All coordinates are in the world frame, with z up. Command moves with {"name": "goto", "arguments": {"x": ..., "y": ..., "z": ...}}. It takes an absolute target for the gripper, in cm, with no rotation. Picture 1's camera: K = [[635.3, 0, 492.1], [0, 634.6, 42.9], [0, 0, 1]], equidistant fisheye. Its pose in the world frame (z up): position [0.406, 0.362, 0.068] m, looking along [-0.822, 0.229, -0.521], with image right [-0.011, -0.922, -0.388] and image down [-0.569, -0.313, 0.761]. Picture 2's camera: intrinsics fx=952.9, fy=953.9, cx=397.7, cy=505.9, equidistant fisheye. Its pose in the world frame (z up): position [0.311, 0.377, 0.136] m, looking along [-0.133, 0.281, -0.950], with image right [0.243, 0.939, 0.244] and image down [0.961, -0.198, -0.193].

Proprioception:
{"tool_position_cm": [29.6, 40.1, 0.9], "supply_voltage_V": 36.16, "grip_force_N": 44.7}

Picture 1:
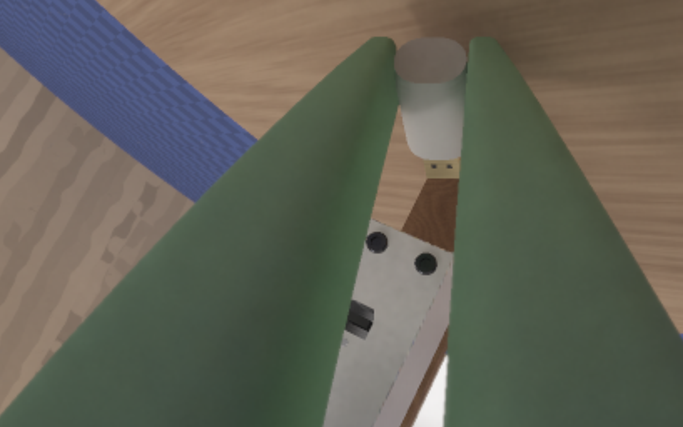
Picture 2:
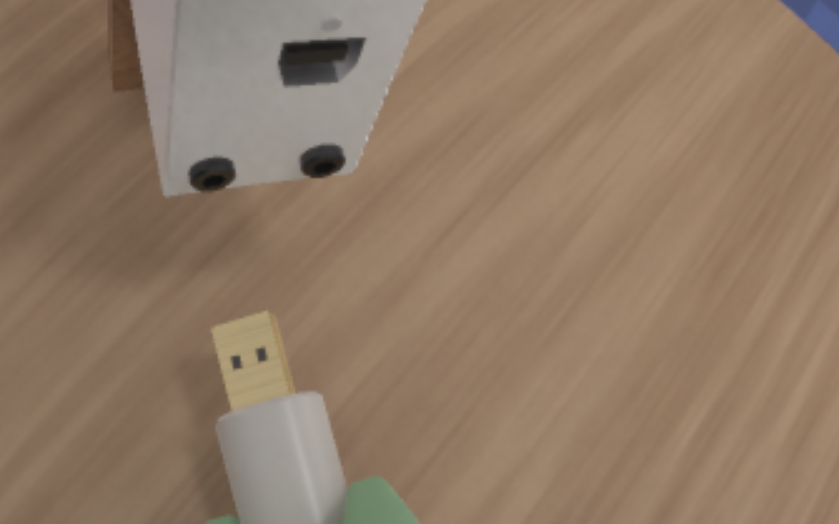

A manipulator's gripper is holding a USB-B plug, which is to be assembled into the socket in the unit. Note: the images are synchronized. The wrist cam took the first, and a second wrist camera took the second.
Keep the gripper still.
{"name": "goto", "arguments": {"x": 29.6, "y": 40.1, "z": 0.9}}
